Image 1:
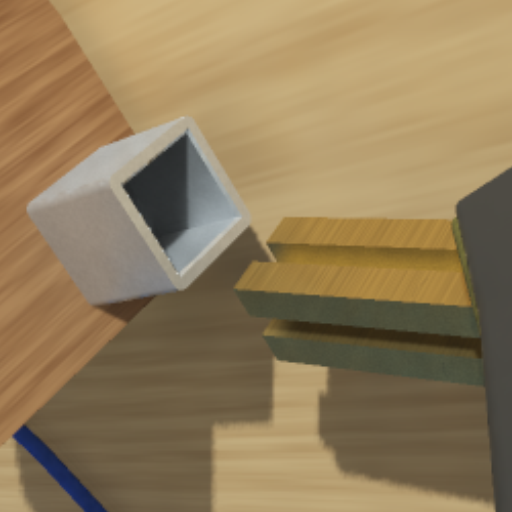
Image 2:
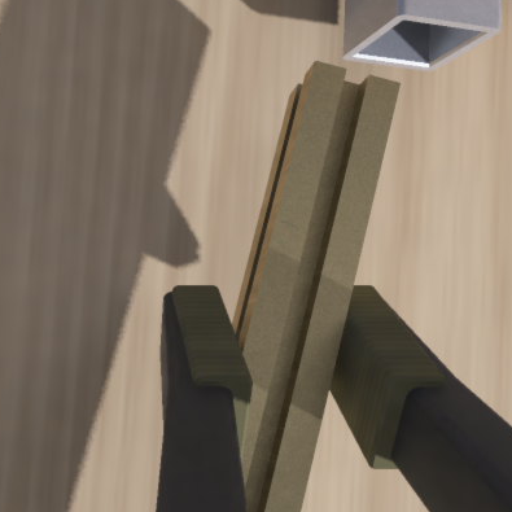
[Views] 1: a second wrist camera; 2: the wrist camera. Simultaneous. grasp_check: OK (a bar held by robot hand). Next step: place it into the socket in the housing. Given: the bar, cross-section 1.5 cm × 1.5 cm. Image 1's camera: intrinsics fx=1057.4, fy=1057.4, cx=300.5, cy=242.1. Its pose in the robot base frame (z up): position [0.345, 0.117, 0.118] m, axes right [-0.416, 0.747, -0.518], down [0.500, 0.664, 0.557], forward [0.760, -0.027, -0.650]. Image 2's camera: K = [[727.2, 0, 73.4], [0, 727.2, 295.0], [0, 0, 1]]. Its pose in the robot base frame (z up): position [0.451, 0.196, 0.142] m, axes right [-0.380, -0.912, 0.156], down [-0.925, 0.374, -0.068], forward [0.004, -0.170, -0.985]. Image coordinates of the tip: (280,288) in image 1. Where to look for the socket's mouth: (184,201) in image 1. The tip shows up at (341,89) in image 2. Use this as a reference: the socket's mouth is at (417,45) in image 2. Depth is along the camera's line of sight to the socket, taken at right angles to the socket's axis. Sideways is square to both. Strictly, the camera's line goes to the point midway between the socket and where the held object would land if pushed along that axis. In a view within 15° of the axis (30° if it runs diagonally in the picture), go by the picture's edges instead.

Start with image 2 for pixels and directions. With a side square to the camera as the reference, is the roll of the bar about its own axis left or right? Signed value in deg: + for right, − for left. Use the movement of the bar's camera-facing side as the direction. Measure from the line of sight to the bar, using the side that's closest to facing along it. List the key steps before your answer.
Across its tip, its midline runs from (301,78) to (382,99)
Square to the camera, that would run from (299,83) to (385,95)
So it's rolled about 15° right
Answer: 15
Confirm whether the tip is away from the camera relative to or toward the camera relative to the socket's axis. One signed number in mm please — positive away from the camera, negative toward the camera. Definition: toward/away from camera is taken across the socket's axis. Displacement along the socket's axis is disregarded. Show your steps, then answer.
Image 2: tip at (341,89), socket at (417,45)
Image 1: tip at (280,288), socket at (184,201)
Let g be the gap along the axis, d the offset away from image 2's camera, and s the offset to the right in image 2
s ≈ -12.6 mm
In image 2 it looks 6.3 mm out along the axis: 0.92 g + 0.39 d + 0.02 s = 6.3
In image 1 it looks 16.2 mm across the axis (down is positive): -0.78 d - 0.62 s = 16.2
Solving: g = 11.7 mm, d = -10.8 mm
Answer: -10.8
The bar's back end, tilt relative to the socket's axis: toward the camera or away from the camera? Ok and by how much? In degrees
toward, 7 degrees
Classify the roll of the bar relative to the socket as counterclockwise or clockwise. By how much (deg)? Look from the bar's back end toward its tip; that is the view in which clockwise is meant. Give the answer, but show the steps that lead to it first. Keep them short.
Across its tip, its midline runs from (301,78) to (382,99)
Matched to the socket, that would run from (304,76) to (379,102)
So it's rolled about 9° counterclockwise
Answer: counterclockwise, 9 degrees
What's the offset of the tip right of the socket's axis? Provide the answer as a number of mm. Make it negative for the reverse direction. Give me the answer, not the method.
-12.6
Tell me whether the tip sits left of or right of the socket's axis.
left
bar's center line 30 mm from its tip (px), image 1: (459,301)
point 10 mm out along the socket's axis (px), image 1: (228,189)
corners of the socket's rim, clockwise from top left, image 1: (124,185), (188,132), (239,216), (180,273)
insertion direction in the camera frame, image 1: [-0.71, 0.15, 0.69]
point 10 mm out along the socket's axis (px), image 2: (415,96)
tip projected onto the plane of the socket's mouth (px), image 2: (344,27)
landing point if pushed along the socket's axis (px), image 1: (229,297)
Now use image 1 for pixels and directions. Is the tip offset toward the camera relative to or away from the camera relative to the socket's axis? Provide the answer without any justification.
away
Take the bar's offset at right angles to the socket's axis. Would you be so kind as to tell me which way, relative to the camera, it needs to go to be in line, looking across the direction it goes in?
Toward the camera
